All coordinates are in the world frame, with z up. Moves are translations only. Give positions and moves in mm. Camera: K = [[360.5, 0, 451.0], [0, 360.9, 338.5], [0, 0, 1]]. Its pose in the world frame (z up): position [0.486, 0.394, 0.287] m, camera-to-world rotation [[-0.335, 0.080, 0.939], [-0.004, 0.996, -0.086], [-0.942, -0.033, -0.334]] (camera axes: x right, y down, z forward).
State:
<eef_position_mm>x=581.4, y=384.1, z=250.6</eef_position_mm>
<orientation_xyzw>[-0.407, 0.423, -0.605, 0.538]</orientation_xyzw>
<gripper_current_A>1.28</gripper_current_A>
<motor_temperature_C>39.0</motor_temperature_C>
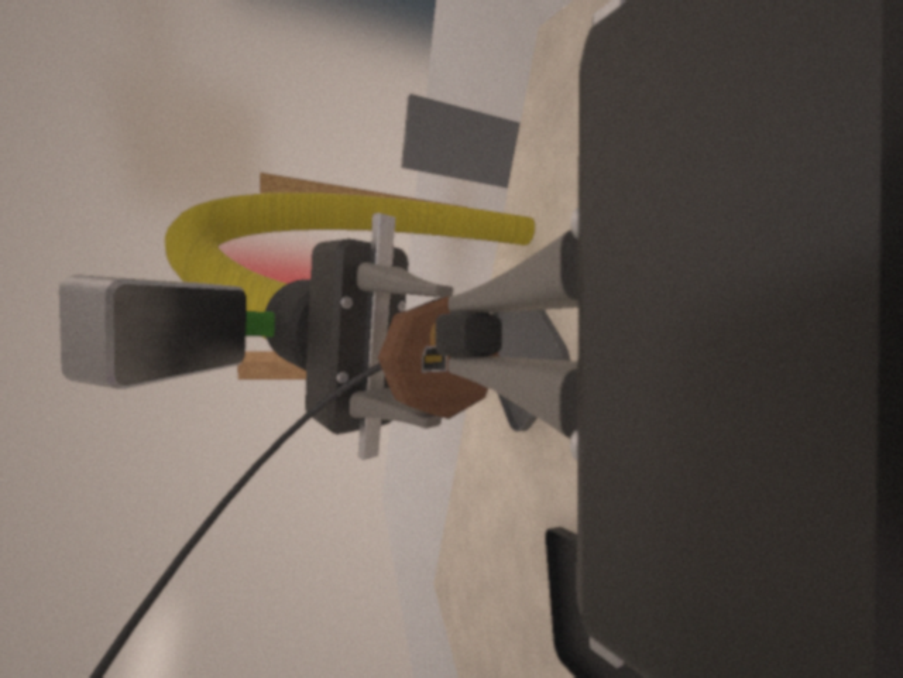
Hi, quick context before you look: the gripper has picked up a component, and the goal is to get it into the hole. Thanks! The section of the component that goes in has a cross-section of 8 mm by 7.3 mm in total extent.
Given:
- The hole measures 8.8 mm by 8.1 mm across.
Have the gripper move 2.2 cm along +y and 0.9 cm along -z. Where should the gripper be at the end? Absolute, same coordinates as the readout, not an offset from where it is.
x=581.4, y=406.1, z=241.6
